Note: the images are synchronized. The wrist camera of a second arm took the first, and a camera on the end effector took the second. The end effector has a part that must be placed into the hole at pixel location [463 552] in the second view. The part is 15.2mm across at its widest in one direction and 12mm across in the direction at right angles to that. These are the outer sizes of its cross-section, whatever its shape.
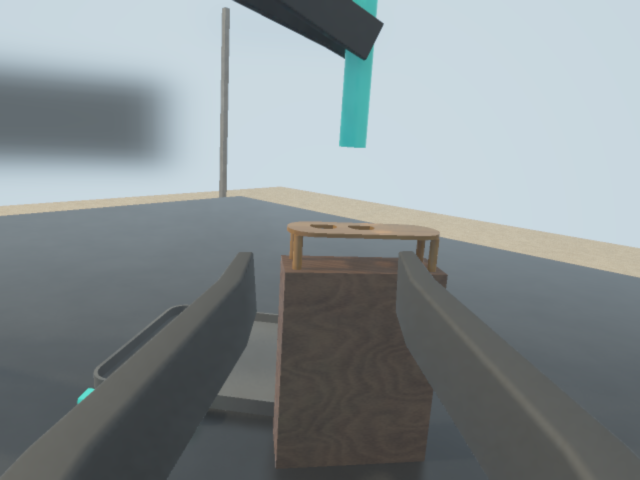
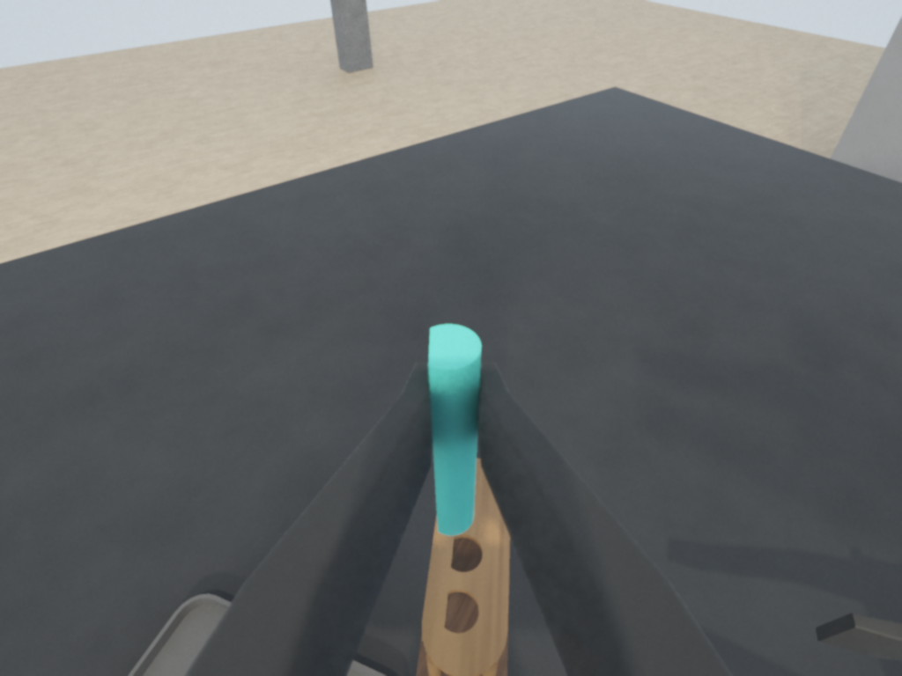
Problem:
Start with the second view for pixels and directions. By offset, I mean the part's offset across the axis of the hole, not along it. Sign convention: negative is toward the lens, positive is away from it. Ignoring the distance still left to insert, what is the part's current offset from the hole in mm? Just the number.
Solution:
-7.5
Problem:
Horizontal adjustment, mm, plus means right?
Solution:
4.4 mm
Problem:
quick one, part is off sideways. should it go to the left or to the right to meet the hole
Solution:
to the right
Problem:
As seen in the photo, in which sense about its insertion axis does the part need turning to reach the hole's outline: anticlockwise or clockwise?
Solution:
clockwise
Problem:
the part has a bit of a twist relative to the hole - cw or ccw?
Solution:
ccw
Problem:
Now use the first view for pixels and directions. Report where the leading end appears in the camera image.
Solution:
(352, 147)
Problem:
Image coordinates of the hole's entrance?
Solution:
(361, 227)
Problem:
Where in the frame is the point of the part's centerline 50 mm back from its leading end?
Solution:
(359, 52)
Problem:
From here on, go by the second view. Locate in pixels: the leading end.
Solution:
(451, 513)
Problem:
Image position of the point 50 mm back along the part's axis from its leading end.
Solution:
(449, 419)
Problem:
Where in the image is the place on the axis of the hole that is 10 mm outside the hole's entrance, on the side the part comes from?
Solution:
(463, 541)
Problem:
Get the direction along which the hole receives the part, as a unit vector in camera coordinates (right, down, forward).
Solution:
[0.01, 0.73, 0.68]
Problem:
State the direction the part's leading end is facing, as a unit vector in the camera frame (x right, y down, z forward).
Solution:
[0.01, 0.73, 0.68]
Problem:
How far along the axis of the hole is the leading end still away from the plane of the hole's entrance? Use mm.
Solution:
44.8 mm
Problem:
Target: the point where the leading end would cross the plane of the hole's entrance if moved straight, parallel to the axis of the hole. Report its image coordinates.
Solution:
(452, 571)
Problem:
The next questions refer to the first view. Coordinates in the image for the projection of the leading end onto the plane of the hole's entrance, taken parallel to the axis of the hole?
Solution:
(346, 225)
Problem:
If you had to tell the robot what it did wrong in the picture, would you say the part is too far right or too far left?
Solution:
I'd say it's too far left.
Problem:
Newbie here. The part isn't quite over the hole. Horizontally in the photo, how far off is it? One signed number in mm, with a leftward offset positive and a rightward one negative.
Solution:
+8.6 mm
